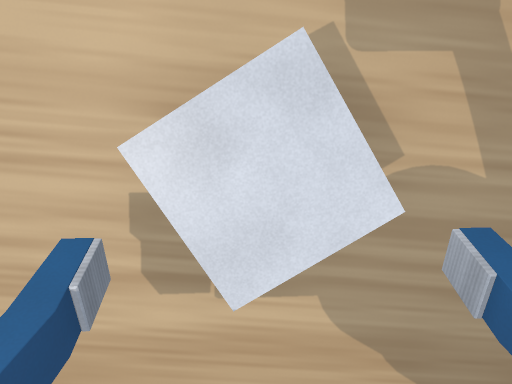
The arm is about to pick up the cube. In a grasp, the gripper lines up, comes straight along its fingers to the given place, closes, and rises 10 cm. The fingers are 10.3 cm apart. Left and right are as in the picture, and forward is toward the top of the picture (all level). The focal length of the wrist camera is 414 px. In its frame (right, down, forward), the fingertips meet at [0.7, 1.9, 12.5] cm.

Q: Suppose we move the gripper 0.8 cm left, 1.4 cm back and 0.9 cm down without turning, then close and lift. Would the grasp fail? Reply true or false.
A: true

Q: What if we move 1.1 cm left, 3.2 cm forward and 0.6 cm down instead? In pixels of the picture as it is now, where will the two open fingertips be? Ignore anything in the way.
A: [67, 148] and [413, 141]
